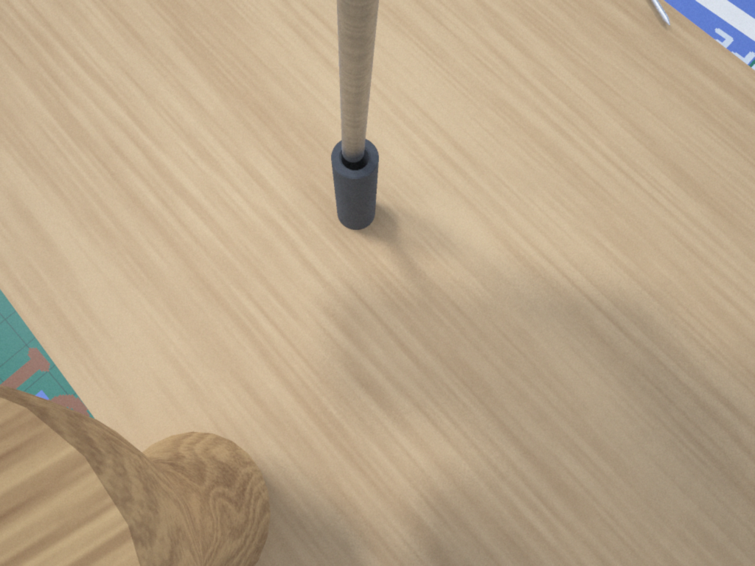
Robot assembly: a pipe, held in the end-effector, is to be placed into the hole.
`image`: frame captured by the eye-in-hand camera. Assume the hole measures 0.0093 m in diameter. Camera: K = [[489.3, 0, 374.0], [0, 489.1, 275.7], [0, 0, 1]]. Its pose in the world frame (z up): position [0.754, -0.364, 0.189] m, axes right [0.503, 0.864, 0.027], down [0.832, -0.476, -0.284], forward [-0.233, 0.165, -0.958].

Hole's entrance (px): (355, 156)
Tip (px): (353, 151)
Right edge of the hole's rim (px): (369, 156)
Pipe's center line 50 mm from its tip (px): (355, 75)
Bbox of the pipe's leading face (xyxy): [342, 140, 364, 162]
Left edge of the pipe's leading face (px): (342, 151)
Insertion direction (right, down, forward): [-0.03, 0.28, 0.96]
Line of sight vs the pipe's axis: 19°
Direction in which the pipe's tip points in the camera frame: [-0.05, 0.09, 0.99]
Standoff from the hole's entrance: 2.5 mm
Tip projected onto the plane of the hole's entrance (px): (353, 155)
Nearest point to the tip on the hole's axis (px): (354, 152)
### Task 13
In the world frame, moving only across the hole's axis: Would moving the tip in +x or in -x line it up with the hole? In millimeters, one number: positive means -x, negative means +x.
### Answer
-0.7
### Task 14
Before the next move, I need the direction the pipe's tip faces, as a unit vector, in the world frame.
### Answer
[-0.19, 0.08, -0.98]
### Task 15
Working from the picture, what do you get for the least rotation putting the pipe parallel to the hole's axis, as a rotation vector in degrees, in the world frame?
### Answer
[-4, -11, 0]
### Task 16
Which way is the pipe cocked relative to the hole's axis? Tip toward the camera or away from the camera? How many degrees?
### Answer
Away, 12°
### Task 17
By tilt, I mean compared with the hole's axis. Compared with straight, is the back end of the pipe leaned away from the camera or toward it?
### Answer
Toward the camera
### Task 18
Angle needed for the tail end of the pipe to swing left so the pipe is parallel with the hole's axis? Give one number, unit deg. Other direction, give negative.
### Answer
1
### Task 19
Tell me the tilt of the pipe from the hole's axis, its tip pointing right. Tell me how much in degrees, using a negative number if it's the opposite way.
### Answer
-1
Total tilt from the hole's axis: 12°
